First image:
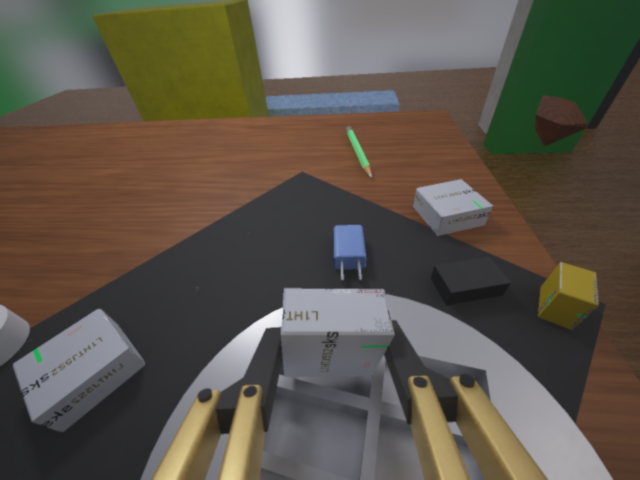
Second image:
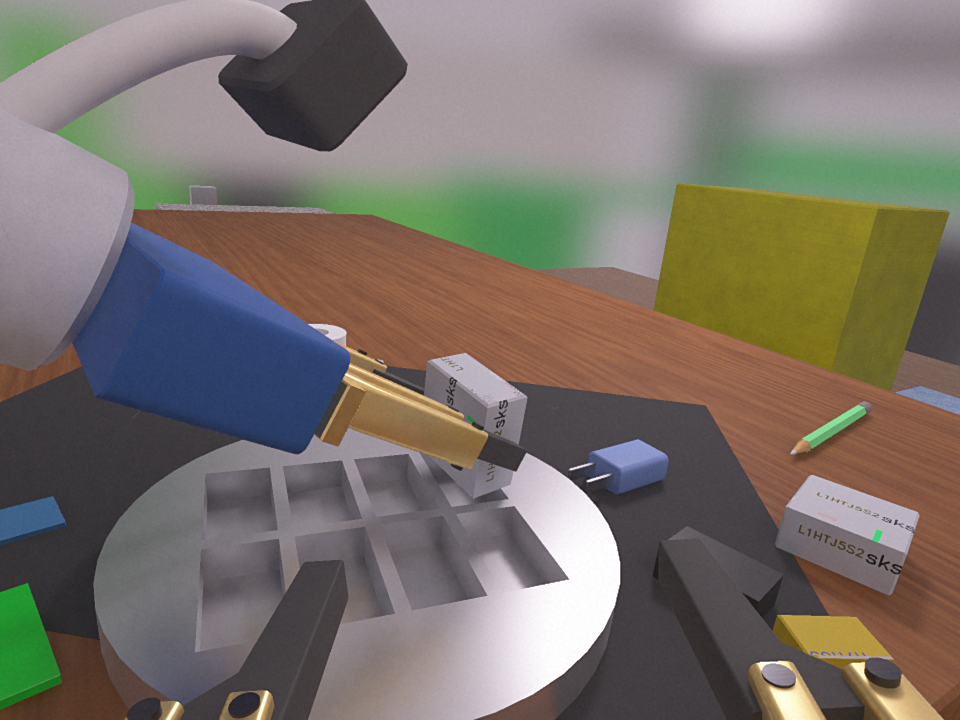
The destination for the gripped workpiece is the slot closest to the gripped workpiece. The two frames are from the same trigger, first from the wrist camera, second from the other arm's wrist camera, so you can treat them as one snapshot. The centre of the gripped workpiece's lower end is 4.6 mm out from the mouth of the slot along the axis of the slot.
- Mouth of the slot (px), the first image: (327, 359)
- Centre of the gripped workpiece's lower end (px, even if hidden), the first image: (327, 356)
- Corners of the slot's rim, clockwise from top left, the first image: (291, 328), (376, 346), (369, 398), (275, 373)
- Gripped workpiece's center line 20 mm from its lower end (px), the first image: (330, 338)
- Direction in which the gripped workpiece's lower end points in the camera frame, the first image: [-0.06, 0.70, 0.71]
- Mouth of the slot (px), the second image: (461, 474)
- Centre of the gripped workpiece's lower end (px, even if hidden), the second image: (462, 466)
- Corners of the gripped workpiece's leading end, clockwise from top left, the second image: (421, 447), (454, 438), (507, 485), (473, 498)
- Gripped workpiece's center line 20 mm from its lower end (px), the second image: (468, 429)
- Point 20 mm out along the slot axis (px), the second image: (465, 435)
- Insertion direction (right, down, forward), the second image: [-0.08, 0.94, 0.33]
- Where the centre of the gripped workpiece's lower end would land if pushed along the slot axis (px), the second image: (462, 475)
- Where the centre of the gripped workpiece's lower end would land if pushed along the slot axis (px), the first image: (327, 359)

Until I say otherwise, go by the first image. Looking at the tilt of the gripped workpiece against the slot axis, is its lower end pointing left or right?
Left

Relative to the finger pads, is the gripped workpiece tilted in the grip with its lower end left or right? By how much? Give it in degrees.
7° left

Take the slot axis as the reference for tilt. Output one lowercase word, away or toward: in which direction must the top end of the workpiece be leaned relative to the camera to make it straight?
away

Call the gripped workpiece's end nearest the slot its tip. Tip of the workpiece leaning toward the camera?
No

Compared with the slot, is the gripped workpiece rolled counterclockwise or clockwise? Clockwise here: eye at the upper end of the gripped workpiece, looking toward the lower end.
Counterclockwise

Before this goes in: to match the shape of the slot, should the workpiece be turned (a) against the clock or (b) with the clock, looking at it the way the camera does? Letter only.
b
